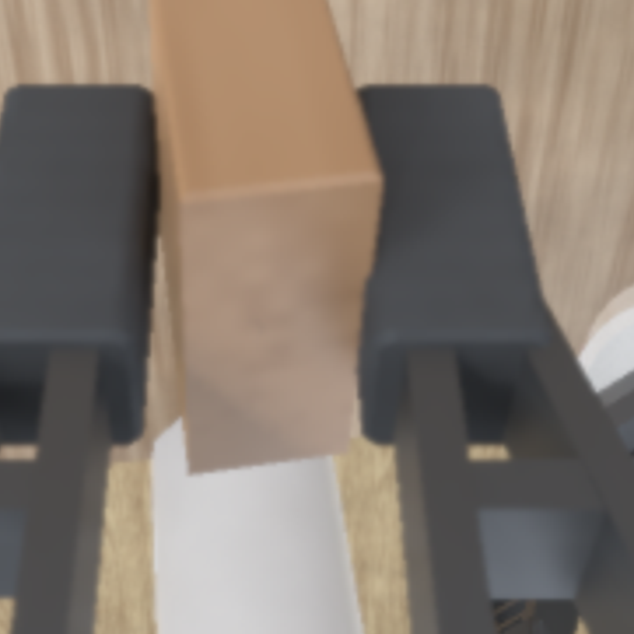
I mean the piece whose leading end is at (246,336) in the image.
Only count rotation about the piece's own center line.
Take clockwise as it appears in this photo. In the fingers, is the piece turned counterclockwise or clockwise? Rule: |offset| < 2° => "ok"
counterclockwise
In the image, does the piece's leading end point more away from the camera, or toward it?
away
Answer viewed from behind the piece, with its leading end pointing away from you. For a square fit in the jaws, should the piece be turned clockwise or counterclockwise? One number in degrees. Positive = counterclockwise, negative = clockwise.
-9
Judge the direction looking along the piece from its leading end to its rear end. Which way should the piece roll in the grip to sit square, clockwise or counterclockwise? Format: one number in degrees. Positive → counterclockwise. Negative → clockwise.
9
